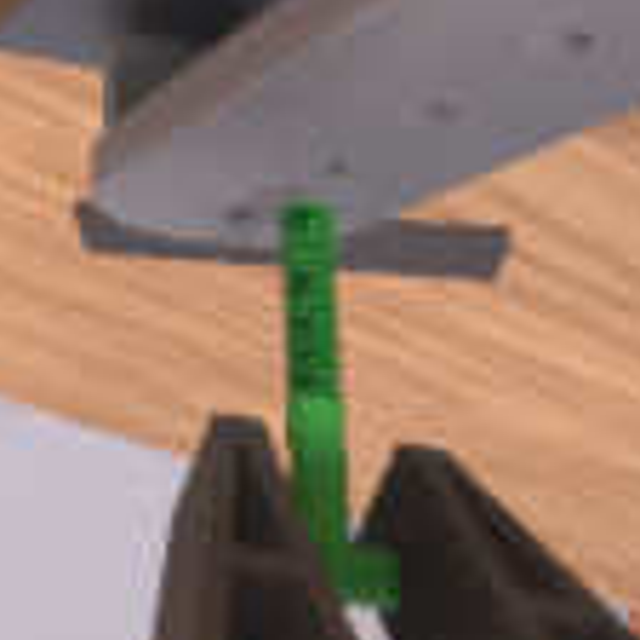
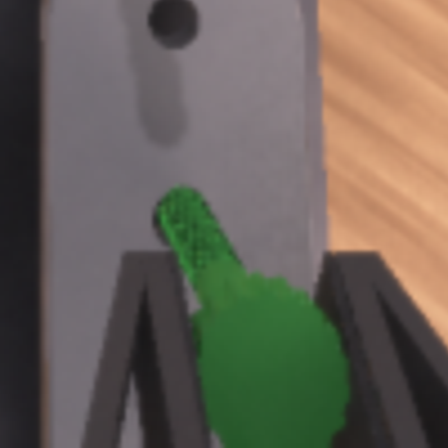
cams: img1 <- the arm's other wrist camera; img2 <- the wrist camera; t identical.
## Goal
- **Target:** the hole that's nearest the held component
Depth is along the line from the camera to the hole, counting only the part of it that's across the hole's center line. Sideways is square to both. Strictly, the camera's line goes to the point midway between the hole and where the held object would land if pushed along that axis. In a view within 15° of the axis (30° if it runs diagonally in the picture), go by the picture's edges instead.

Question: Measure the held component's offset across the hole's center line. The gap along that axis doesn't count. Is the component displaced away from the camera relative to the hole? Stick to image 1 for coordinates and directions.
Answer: Yes
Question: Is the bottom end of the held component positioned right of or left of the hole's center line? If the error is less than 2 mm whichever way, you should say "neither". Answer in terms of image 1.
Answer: neither
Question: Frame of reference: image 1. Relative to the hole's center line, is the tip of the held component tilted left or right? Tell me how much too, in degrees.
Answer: 0°
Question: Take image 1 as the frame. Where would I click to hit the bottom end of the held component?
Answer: (306,207)
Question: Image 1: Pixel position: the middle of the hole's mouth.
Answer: (313,168)
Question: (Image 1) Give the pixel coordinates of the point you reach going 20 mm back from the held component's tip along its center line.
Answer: (319,504)
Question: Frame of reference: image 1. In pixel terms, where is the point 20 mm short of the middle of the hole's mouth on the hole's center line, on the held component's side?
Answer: (327,462)
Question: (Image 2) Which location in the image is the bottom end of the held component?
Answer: (183,212)
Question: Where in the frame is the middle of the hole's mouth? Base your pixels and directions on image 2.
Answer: (179,221)
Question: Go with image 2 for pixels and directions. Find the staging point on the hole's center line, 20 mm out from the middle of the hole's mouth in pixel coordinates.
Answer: (238,340)
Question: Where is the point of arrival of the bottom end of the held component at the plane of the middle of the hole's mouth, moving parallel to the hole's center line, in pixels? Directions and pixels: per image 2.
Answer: (177,200)
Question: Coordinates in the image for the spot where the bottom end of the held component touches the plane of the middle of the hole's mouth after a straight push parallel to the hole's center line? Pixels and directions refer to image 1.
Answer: (305,173)
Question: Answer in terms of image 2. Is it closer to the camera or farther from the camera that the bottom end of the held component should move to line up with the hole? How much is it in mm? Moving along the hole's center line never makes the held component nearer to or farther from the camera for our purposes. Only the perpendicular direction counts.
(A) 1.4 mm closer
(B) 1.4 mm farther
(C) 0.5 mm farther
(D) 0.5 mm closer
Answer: B
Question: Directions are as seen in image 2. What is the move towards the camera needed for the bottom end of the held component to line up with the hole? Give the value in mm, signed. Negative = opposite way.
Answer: -1.4
